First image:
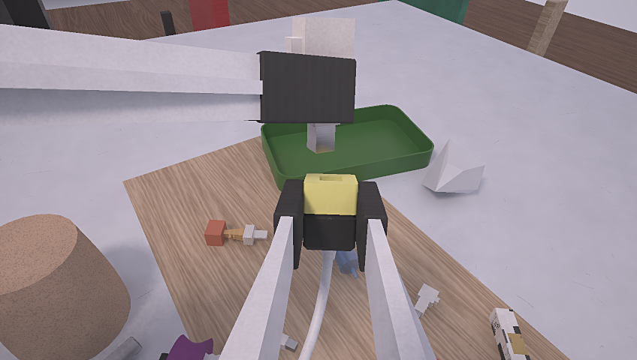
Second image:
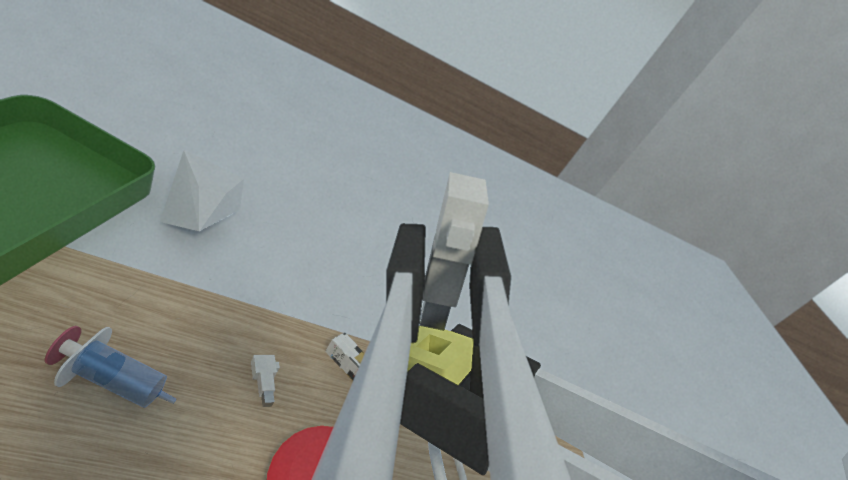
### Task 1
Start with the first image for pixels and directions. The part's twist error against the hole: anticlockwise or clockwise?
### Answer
The twist error is anticlockwise.

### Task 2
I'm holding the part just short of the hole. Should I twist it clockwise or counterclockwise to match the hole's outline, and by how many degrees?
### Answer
Clockwise, 28 degrees.

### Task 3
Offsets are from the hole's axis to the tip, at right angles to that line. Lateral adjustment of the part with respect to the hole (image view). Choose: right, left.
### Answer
Right

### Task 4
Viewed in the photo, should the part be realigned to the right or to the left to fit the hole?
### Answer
Right

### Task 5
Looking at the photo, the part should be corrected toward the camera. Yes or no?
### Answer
No

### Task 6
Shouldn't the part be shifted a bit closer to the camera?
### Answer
No

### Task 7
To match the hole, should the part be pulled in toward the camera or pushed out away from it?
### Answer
Pushed out

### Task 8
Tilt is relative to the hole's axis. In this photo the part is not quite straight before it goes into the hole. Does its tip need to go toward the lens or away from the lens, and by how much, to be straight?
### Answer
Toward the lens, 12°

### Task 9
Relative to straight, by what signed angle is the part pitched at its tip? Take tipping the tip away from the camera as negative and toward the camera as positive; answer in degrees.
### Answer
-12°

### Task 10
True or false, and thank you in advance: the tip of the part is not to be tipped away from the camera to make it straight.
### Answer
True
